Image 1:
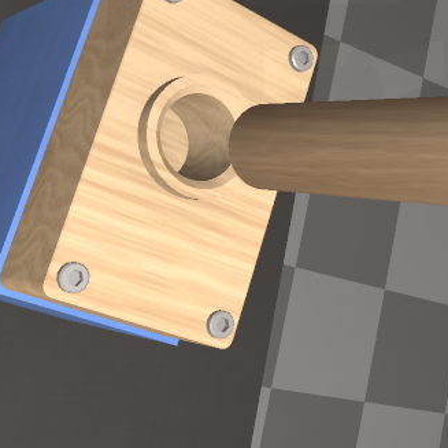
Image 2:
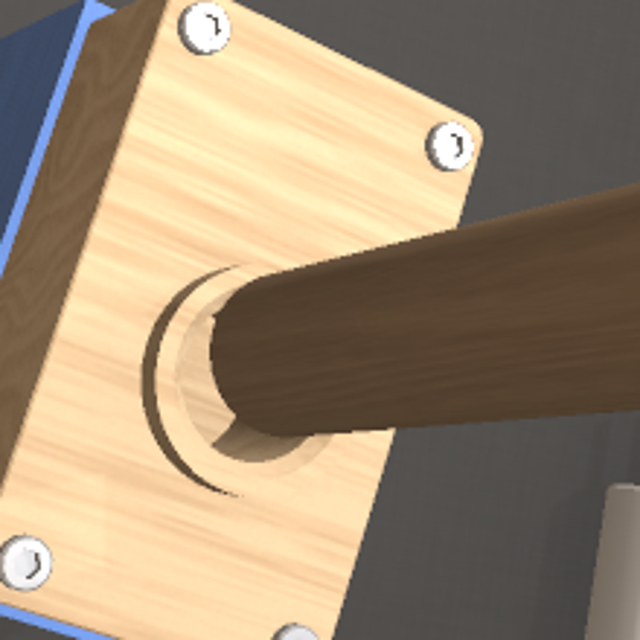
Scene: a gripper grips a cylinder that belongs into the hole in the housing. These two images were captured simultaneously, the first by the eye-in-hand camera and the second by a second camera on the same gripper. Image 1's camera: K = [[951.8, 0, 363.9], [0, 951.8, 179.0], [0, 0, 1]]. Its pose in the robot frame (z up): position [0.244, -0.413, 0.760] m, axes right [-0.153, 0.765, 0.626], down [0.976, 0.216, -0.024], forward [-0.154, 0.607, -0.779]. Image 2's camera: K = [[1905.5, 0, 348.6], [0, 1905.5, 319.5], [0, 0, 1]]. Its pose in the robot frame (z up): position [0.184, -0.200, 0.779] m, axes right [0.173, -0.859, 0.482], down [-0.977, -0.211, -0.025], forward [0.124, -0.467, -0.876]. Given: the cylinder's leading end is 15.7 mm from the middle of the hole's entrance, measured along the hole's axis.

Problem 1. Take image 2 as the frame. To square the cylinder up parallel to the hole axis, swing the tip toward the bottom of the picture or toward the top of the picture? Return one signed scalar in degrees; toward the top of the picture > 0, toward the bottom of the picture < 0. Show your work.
Tip at (277, 356)
50 mm back along its center line: (506, 319)
If it were straight, that would be at (509, 352)
The difference has a component of 32.8 px toward the top of the picture
At about 10.32 px/mm, that's 32.8 / 10.32 = 3.2 mm
Its back end leans asin(3.2 / 50) = 4° that way, so its tip points toward the bottom of the picture
=> 4
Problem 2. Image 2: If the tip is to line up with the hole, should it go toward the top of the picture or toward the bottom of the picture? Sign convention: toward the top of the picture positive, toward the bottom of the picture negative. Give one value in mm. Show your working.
Tip at (277, 356), hole at (263, 380)
Gap along the axis ≈ 15.7 mm
Pushed straight in, it lands at (221, 357)
Its miss has a component of 23.7 px toward the top of the picture
Scale that way ≈ 7.83 px/mm
Offset = 23.7 / 7.83 = 3.0 mm
=> -3.0
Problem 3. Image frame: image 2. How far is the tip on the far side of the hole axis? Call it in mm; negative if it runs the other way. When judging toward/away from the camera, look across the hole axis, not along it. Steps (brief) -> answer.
Image 2: tip at (277, 356), hole at (263, 380)
Image 1: tip at (260, 146), hole at (204, 136)
Let g be the gap along the axis, d the offset away from image 2's camera, and s the offset downward in image 2
s ≈ -3.0 mm
In image 2 it looks 1.6 mm out along the axis: 0.44 g + 0.9 d + 0.01 s = 1.6
In image 1 it looks 12.4 mm out along the axis: 0.49 g - 0.86 d + 0.13 s = 12.4
Solving: g = 15.8 mm, d = -5.9 mm
=> -5.9
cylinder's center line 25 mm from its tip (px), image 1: (325, 148)
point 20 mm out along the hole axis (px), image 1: (249, 131)
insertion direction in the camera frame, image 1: [-0.63, 0.02, 0.78]
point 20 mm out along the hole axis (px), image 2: (337, 381)
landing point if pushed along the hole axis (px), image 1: (225, 150)
